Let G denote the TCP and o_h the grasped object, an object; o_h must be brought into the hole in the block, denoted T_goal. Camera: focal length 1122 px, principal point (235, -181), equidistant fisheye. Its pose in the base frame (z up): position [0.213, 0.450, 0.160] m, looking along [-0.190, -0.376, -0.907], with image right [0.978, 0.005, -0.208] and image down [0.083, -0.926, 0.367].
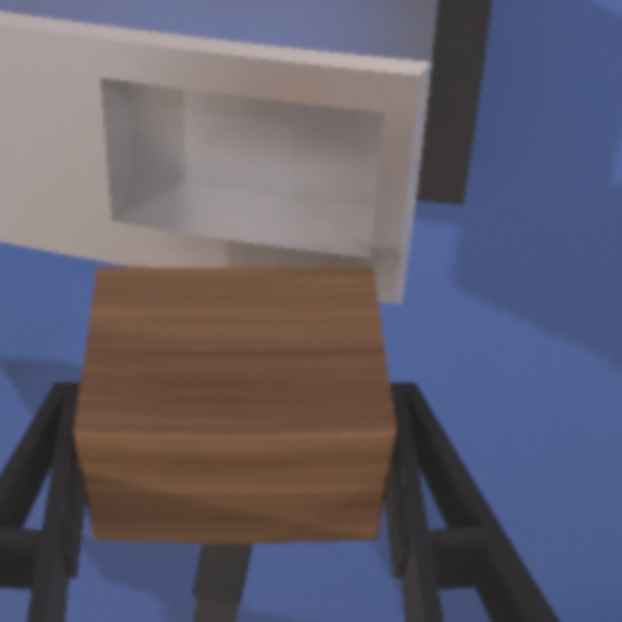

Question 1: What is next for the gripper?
Tilt the object's rear end 11.7 degrees to the left and 2.6 degrees away from the viewer, pivoting on its leading end. Move the object 5.9 mm to the left and 16.6 mm toward the viewer. Then guide it straight in.
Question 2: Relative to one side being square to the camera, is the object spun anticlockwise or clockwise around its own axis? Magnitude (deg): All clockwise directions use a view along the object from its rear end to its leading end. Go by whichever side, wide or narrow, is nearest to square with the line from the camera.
0.0 degrees
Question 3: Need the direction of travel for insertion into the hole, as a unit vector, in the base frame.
[0.00, 0.00, -1.00]
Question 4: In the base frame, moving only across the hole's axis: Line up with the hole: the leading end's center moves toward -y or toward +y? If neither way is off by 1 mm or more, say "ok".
+y
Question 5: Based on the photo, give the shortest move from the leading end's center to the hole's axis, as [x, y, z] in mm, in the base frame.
[-2.4, 17.4, 0.0]
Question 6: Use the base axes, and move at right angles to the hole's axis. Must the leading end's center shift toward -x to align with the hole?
yes
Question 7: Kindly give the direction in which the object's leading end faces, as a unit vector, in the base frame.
[-0.21, 0.00, -0.98]
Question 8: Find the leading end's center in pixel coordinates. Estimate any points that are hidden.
(235, 326)
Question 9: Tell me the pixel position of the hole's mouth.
(238, 172)
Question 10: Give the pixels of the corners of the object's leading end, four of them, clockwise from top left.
(101, 265), (369, 265), (357, 377), (113, 377)
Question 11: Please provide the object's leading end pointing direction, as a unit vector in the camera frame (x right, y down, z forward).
[0.00, -0.37, 0.93]
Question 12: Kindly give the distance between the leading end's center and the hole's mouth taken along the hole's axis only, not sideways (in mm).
13.2
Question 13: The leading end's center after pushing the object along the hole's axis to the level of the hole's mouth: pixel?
(253, 262)
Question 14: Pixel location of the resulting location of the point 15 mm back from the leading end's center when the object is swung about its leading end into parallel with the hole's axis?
(210, 407)
